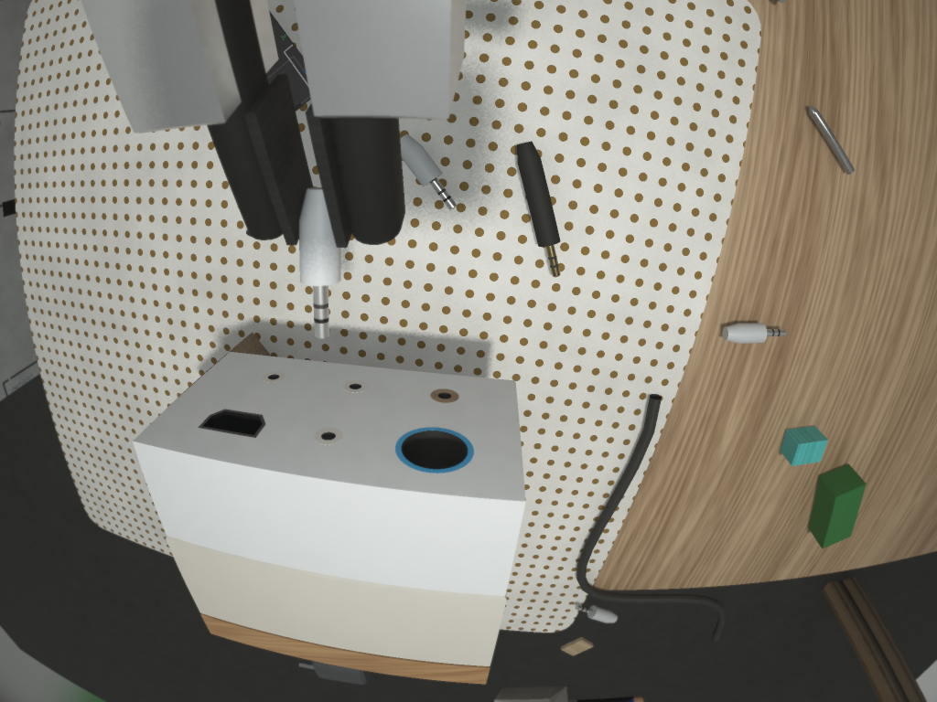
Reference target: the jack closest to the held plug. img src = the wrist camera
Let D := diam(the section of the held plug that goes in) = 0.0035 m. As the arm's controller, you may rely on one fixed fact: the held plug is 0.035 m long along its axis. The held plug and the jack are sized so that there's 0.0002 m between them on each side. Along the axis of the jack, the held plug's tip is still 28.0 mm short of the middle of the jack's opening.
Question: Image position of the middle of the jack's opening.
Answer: (328, 436)
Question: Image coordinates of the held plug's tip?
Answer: (322, 337)
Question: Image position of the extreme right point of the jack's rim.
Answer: (335, 435)
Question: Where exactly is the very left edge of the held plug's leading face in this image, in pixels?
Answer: (317, 337)
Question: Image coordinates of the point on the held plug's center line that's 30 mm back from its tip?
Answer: (320, 209)
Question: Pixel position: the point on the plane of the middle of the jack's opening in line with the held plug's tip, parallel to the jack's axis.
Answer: (328, 436)
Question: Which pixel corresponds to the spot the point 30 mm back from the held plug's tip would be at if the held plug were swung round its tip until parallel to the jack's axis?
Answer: (320, 209)
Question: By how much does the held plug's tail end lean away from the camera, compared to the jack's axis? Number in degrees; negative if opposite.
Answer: 0.0
